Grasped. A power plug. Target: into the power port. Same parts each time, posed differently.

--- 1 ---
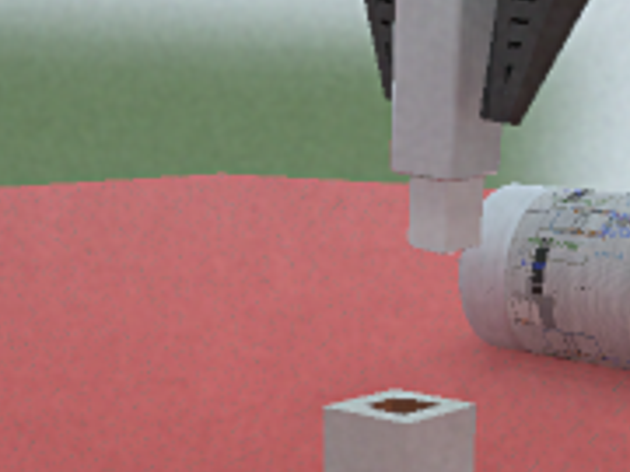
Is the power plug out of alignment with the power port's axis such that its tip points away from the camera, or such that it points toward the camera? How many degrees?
away, 7.2°
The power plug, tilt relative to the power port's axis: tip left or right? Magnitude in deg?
left, 0.7°
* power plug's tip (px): (441, 245)
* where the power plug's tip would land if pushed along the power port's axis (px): (436, 395)

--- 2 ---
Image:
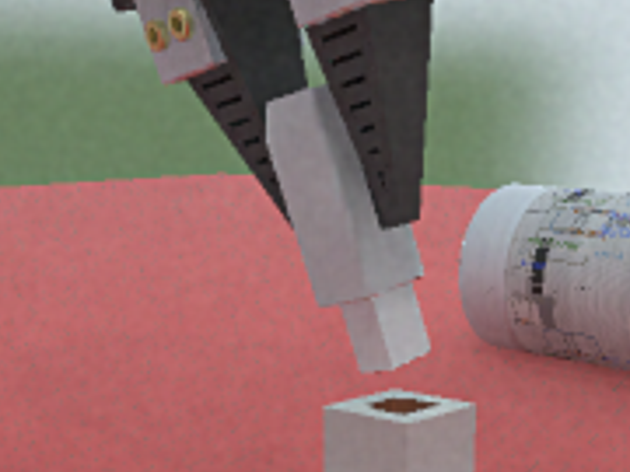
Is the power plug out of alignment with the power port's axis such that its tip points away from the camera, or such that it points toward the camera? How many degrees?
toward, 1.3°
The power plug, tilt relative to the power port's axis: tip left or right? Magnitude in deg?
right, 17.8°
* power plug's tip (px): (393, 363)
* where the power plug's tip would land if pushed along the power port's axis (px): (392, 403)

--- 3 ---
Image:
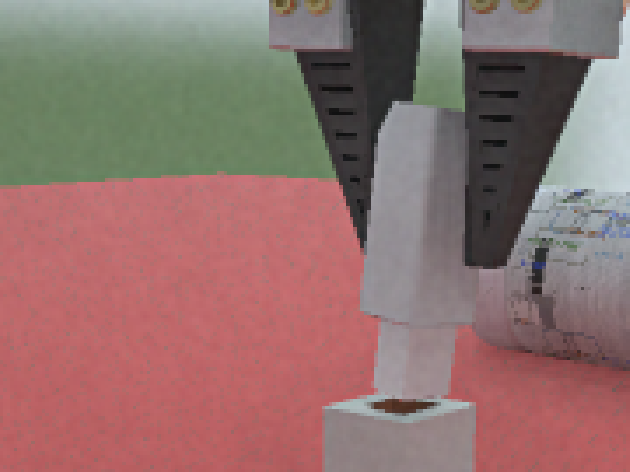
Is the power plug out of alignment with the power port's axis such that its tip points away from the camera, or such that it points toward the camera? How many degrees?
0.0°
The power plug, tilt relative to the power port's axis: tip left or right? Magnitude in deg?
left, 5.4°
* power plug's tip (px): (407, 392)
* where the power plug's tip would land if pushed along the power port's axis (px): (406, 410)

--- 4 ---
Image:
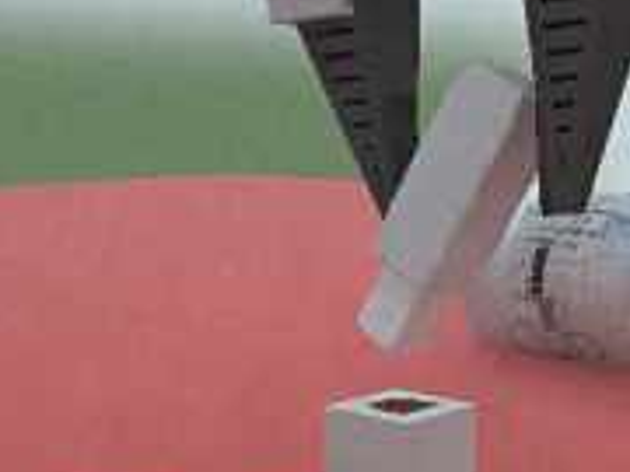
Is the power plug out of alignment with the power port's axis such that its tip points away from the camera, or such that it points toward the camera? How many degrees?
away, 13.7°
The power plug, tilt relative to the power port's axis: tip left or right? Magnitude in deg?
left, 24.1°
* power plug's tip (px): (389, 336)
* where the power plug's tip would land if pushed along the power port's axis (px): (387, 409)
